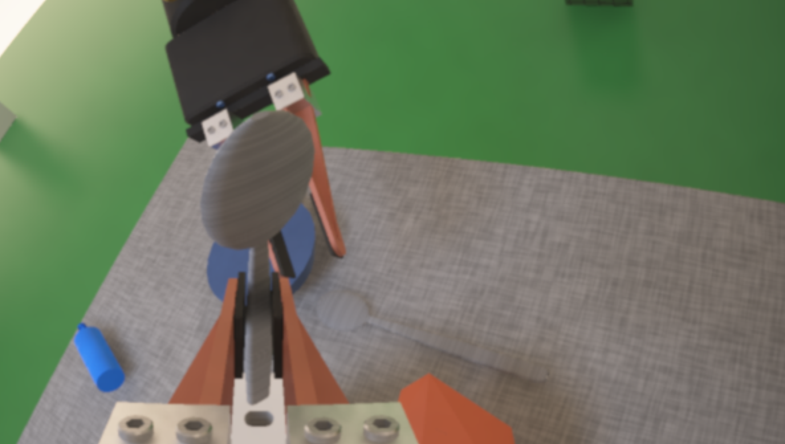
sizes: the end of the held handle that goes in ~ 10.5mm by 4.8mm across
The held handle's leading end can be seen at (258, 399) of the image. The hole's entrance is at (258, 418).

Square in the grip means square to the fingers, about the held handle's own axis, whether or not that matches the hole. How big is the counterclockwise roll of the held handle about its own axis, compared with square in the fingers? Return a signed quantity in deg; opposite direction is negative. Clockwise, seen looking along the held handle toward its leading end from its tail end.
31
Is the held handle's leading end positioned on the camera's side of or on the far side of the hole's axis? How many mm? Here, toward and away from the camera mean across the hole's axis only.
4.7 mm to the far side
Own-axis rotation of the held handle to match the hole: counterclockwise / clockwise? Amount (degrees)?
31° clockwise
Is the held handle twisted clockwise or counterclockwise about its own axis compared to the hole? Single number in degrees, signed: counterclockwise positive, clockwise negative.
31
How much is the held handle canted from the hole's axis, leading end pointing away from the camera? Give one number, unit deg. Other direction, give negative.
2
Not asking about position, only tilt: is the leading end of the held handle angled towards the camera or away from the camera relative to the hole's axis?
Away
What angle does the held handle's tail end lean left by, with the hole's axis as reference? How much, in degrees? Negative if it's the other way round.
0
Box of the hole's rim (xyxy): [244, 410, 273, 426]
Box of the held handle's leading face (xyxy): [251, 394, 264, 404]
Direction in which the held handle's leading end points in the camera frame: [0.00, 0.57, 0.82]
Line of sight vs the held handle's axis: 18°
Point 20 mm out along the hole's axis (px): (258, 404)
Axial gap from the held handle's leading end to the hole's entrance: 12.5 mm
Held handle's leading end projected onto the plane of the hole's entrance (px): (258, 408)
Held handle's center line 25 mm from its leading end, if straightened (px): (258, 378)
